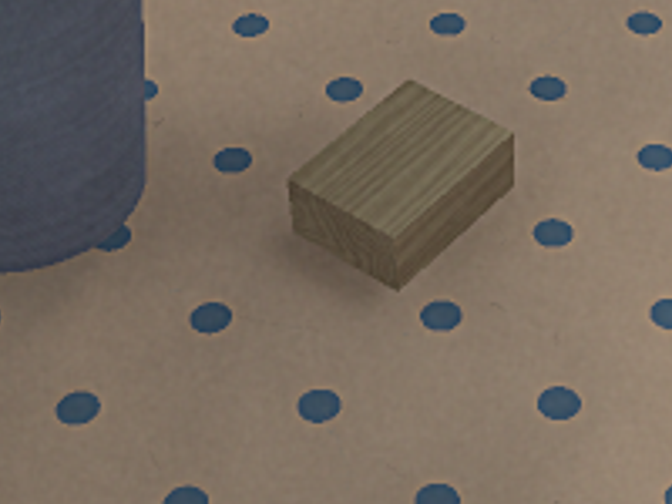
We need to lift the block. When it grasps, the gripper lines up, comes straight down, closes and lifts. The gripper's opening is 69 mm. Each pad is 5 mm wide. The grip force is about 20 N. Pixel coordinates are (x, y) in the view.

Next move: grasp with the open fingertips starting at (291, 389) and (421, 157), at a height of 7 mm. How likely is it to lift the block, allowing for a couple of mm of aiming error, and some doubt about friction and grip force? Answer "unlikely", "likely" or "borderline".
unlikely
